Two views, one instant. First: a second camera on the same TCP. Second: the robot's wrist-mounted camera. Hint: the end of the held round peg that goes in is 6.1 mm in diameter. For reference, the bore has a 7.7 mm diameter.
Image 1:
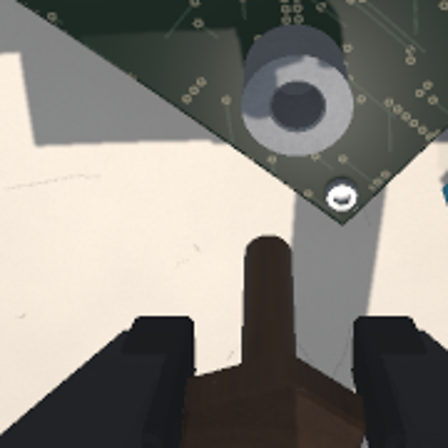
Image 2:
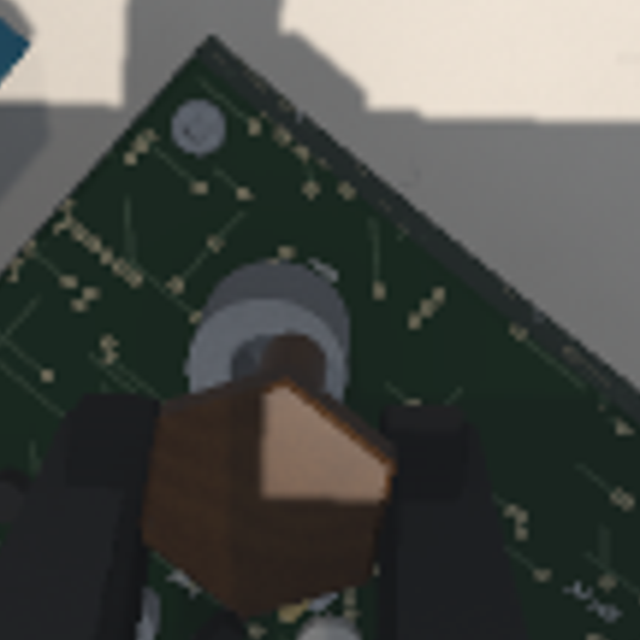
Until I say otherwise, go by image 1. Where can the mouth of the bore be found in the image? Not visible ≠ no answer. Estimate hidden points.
(297, 107)

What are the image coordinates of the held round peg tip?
(268, 254)

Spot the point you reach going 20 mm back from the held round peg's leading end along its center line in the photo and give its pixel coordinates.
(268, 360)

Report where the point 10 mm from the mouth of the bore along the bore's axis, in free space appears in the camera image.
(299, 136)

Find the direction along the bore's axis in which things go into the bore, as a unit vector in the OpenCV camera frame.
[0.00, -0.66, 0.75]

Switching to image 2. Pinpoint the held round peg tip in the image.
(293, 363)

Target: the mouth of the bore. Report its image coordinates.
(266, 373)

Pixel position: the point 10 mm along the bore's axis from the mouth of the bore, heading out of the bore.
(258, 405)

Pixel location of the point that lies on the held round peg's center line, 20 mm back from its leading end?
(277, 440)

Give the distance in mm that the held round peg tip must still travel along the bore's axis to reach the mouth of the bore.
24.5 mm

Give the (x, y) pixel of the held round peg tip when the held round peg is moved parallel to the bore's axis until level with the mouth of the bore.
(308, 287)

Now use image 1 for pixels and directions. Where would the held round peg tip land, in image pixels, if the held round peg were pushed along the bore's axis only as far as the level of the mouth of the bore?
(268, 163)

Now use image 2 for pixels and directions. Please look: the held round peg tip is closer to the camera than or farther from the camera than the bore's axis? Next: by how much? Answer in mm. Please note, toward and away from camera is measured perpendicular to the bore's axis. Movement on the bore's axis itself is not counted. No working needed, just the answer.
10.3 mm closer

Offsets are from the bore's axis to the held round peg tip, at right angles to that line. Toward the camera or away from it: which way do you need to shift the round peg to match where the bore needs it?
Away
